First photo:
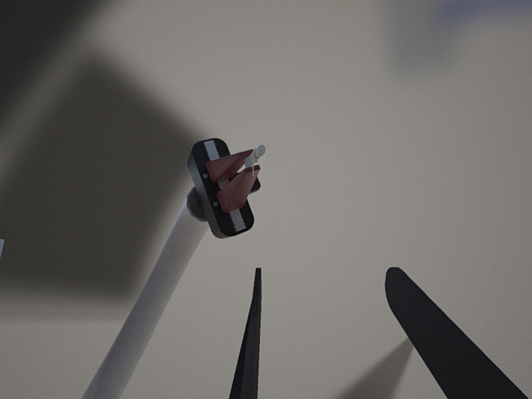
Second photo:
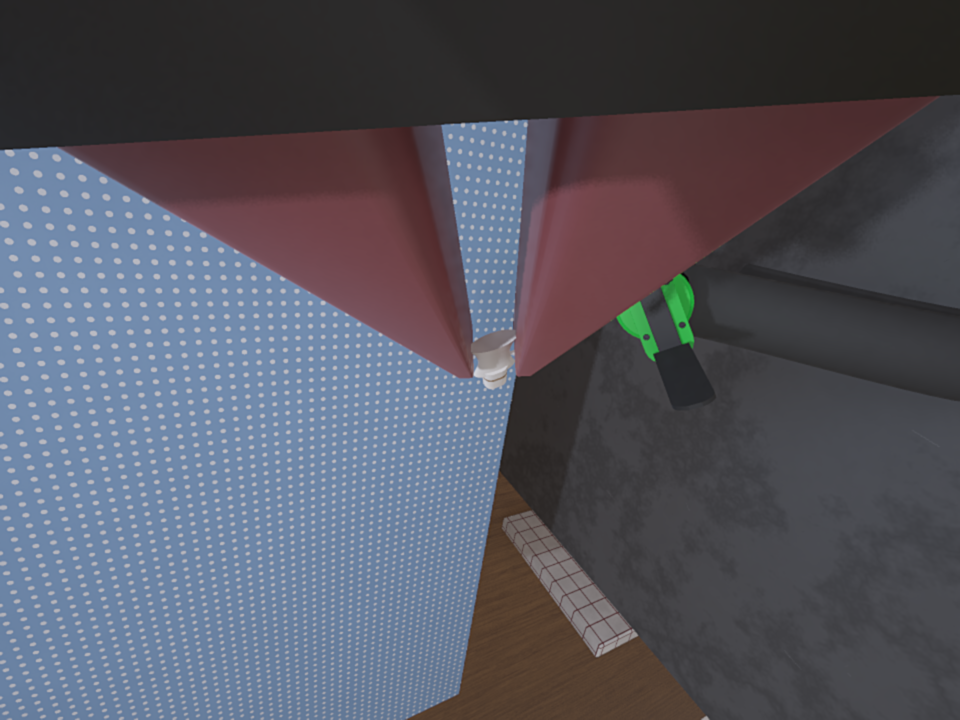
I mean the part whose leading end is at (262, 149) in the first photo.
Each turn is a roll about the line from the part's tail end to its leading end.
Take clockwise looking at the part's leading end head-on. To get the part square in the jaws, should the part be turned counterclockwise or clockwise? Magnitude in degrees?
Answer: 18 degrees counterclockwise
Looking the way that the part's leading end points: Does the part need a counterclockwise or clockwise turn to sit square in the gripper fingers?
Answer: clockwise
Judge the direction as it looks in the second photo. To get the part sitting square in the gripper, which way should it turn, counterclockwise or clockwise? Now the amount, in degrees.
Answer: 18 degrees clockwise
